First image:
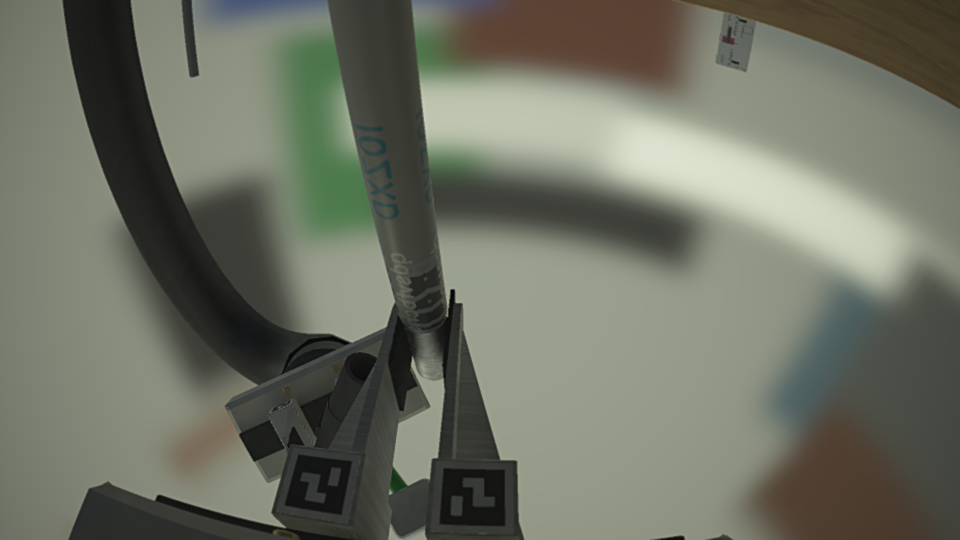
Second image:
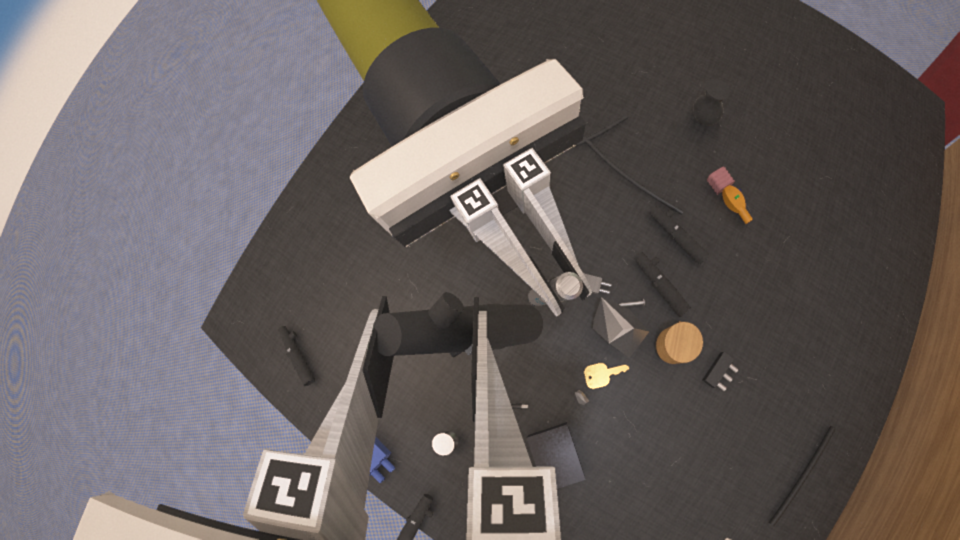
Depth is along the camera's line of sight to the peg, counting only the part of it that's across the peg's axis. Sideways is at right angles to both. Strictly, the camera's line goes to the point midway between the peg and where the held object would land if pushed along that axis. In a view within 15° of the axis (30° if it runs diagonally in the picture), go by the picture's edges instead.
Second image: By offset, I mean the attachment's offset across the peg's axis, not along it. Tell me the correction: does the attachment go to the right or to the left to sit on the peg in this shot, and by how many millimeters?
To the right, 21.0 millimeters
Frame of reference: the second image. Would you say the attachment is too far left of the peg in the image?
Yes
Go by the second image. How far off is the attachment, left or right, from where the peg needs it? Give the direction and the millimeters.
21.0 mm left
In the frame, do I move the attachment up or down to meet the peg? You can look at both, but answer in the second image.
up
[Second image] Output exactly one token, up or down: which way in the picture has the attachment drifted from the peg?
down
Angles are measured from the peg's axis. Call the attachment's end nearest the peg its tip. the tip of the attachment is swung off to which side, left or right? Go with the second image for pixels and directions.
right
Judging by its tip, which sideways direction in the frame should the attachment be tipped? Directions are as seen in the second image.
Left
